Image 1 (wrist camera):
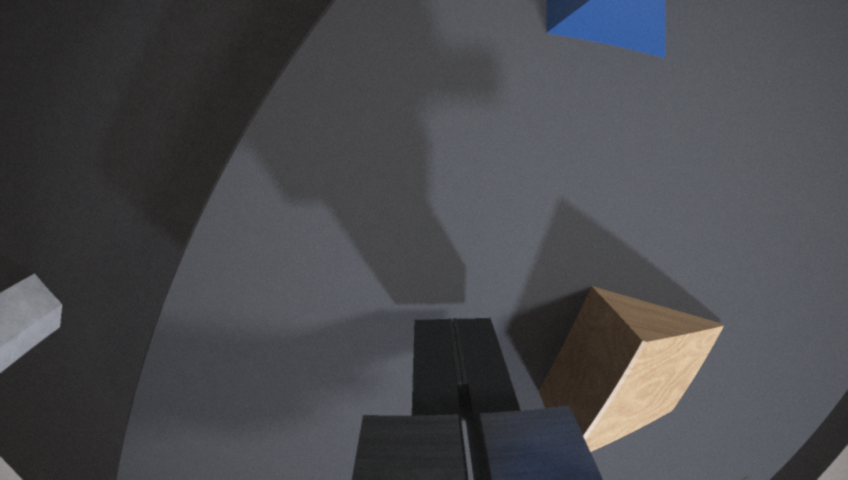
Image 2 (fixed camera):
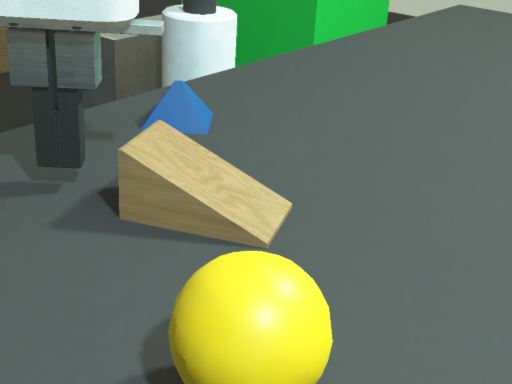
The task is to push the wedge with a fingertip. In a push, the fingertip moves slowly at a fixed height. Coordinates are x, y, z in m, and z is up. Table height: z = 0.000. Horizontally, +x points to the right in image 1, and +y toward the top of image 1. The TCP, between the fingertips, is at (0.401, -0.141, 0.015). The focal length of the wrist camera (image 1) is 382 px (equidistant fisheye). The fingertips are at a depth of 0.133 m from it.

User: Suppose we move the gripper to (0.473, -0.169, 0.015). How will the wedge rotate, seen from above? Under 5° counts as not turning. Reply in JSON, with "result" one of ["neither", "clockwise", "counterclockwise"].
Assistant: {"result": "counterclockwise"}
